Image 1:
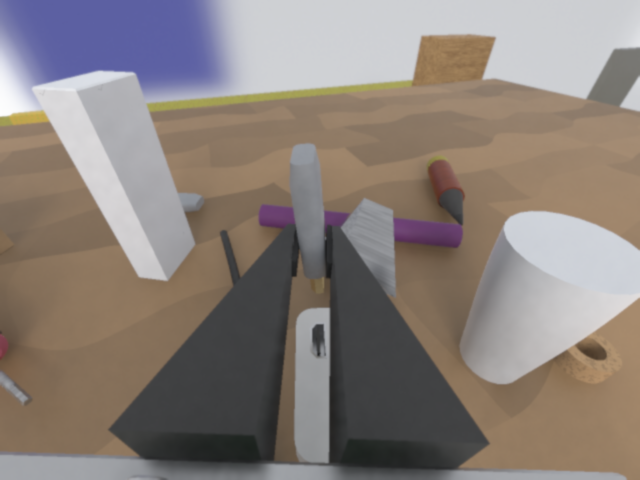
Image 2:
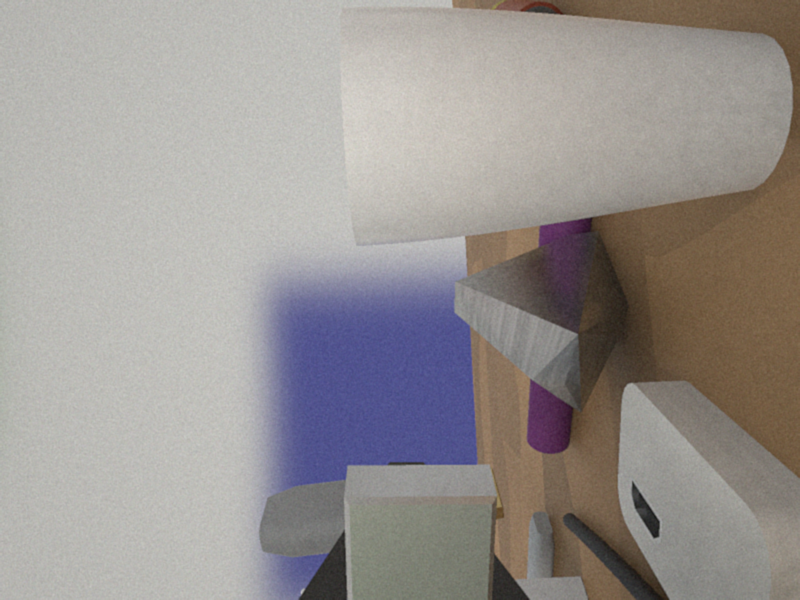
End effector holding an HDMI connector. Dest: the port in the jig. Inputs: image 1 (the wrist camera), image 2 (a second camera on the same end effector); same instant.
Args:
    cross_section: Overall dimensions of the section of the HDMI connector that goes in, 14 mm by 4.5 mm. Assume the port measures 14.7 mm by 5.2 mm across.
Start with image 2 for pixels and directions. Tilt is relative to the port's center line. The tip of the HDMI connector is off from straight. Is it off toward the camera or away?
toward

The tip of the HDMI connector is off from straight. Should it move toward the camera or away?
away

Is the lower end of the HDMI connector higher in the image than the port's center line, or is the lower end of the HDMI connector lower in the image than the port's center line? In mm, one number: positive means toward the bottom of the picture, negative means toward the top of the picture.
-4.4

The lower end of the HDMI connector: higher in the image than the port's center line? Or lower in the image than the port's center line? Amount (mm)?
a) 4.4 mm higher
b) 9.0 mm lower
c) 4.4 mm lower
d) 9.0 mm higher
a

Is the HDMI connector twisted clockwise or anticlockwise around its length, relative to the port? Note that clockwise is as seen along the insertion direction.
clockwise

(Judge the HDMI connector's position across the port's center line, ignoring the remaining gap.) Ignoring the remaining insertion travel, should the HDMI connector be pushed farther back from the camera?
No.

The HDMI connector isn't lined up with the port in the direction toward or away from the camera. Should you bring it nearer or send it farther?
Nearer

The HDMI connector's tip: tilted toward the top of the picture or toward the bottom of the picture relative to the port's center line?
up

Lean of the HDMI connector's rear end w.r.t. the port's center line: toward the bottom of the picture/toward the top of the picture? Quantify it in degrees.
down, 4°
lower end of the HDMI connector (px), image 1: [317, 279]
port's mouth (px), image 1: [318, 339]
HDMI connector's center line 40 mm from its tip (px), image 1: [306, 184]
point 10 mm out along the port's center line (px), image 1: [318, 325]
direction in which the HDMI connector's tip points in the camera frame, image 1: [0.07, 0.76, 0.64]
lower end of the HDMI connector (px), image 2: [498, 495]
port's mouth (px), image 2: [644, 511]
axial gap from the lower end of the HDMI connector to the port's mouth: 27.5 mm
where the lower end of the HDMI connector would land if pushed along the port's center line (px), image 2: [630, 489]
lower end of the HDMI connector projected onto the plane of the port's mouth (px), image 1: [317, 322]
